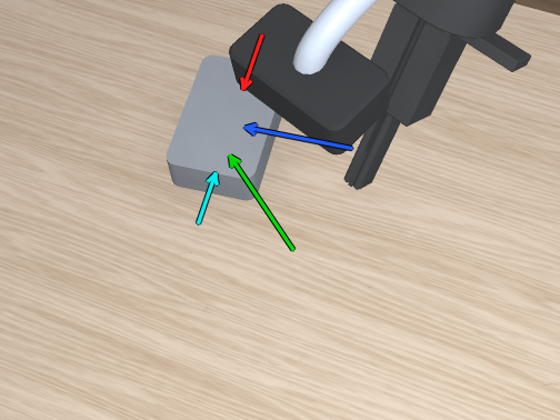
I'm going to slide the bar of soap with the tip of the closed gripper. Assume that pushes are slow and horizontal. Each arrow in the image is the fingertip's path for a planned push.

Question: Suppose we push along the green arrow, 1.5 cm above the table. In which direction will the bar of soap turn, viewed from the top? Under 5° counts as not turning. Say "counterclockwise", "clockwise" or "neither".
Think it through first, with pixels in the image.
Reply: The push goes from [292, 249] to [230, 156].
In the image, it goes mostly up.
The center of mass is at [229, 126].
The push's line passes left of the center of mass.
Pushing up, left of the center of mass, turns it clockwise.
Answer: clockwise
